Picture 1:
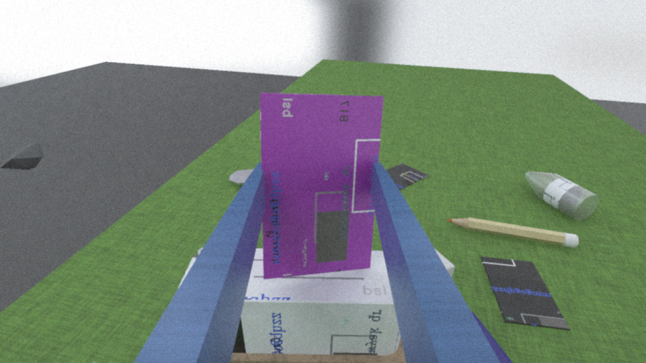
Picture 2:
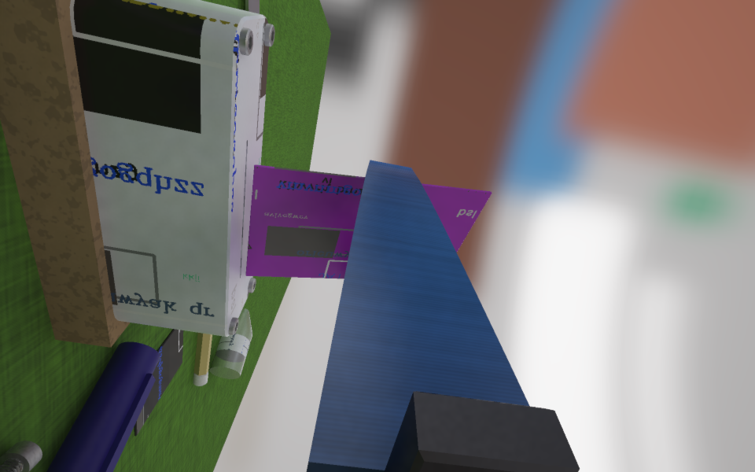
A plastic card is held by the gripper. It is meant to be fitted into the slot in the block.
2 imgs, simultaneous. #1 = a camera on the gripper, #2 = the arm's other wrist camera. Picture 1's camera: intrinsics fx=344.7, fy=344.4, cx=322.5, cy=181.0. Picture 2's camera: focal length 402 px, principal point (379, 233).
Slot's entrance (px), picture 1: (308, 277)
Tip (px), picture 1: (318, 273)
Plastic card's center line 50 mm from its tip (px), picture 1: (321, 176)
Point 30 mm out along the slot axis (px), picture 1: (308, 229)
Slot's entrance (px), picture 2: (243, 215)
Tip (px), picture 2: (249, 227)
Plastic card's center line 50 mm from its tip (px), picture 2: (382, 235)
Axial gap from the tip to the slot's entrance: 2.0 mm
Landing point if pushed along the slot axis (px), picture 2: (243, 226)
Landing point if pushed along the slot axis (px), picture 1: (318, 276)
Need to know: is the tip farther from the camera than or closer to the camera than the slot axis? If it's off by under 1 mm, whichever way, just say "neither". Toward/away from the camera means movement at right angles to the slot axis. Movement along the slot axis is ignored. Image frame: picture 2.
Farther
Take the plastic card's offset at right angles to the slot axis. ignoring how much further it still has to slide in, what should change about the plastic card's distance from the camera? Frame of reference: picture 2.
make it closer
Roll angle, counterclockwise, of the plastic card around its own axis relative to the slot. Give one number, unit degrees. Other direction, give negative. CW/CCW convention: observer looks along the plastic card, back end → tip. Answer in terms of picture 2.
13.9
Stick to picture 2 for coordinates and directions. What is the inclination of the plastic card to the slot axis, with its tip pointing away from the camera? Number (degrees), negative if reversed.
-12.2
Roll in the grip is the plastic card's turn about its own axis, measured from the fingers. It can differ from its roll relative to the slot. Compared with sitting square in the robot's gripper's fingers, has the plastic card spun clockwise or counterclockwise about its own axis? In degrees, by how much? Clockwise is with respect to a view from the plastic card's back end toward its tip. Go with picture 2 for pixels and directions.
Counterclockwise, 13.7 degrees
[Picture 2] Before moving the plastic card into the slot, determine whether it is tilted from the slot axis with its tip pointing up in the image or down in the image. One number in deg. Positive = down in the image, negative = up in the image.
6.5
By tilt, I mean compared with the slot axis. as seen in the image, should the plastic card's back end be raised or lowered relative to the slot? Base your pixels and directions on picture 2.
it should be lowered.
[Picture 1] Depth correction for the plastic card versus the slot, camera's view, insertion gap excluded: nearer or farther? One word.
nearer
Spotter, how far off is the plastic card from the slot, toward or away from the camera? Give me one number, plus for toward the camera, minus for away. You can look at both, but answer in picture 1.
-1.0 mm
